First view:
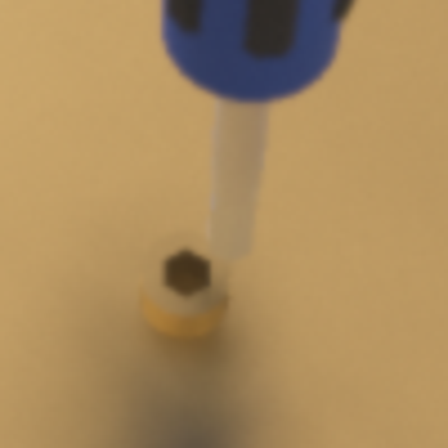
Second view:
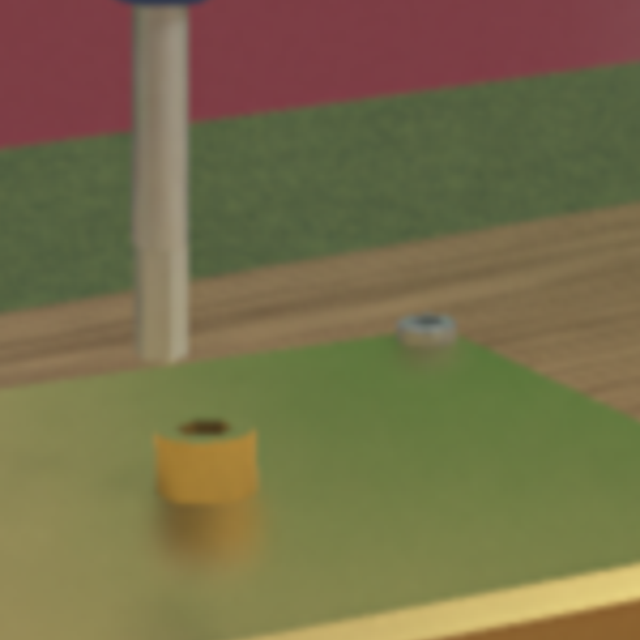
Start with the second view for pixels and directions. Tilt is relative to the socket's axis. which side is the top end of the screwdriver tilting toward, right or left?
right
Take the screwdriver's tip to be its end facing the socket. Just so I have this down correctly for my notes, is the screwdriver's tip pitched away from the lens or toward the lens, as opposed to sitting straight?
Away
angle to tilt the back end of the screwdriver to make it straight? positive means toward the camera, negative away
-5.4°
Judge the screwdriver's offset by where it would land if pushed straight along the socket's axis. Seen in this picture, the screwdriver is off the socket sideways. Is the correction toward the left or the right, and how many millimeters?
Toward the right, 3.4 mm
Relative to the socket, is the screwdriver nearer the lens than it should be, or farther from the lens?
Nearer
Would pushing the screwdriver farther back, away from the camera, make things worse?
No
